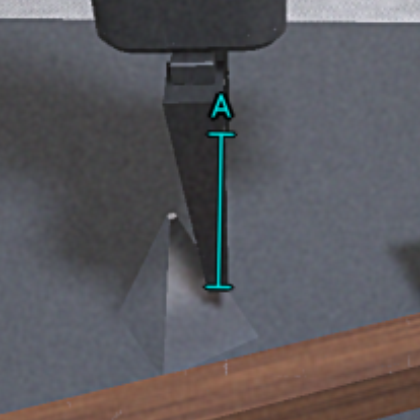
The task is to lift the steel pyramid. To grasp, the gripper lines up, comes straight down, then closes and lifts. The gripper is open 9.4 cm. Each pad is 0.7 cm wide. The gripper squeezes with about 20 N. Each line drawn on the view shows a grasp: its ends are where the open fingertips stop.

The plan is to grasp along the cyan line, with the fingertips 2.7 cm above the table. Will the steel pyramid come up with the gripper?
No.
